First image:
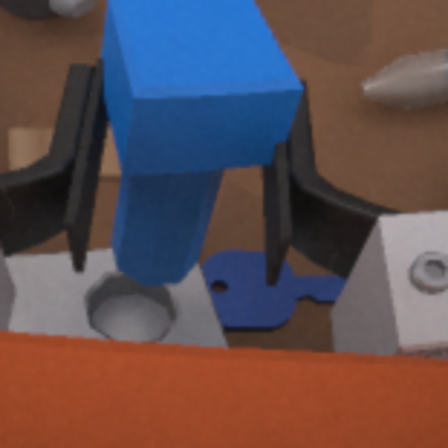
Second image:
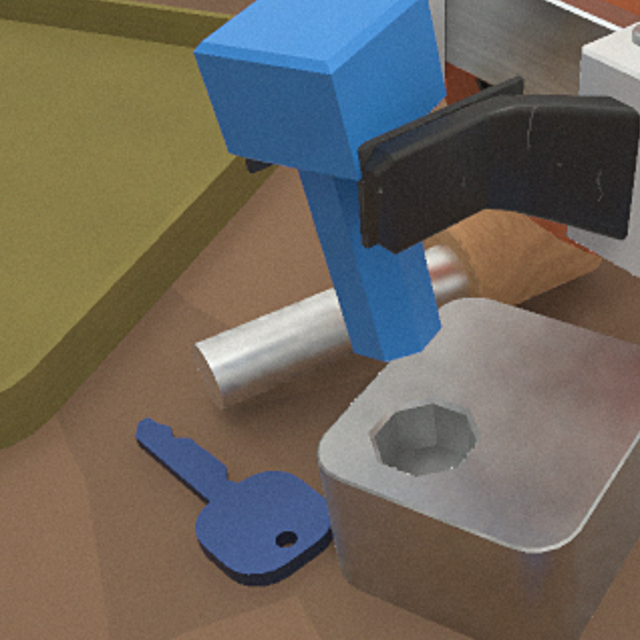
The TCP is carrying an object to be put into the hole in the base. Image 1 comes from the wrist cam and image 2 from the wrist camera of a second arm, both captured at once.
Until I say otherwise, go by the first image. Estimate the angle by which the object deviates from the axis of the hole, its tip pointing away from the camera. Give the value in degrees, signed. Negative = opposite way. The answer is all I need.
-5
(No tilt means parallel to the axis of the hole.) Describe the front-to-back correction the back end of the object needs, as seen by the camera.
Leaning toward the camera
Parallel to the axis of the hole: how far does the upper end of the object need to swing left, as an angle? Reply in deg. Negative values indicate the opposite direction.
+4
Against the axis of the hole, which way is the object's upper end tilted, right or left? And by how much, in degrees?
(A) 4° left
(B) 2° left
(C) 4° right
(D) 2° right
C
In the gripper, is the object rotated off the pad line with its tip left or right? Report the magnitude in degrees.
left, 6°
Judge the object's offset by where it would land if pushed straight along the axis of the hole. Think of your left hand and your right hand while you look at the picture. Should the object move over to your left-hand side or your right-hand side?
It should move over to the left-hand side.
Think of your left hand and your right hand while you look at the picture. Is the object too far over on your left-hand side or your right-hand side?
It's too far over on the right-hand side.
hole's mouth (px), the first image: (132, 305)
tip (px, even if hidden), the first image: (153, 256)
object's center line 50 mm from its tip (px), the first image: (199, 43)
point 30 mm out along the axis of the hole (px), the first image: (134, 231)
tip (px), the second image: (395, 333)
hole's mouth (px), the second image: (424, 435)
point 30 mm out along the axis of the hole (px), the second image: (408, 289)
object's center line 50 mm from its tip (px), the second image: (311, 24)
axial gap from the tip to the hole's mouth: 20 mm
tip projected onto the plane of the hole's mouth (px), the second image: (407, 428)
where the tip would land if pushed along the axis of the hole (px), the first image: (149, 304)
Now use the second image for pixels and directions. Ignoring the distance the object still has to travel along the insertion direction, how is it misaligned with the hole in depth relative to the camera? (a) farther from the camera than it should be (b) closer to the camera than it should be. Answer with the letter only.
a
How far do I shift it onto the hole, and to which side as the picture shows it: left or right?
3 mm to the right
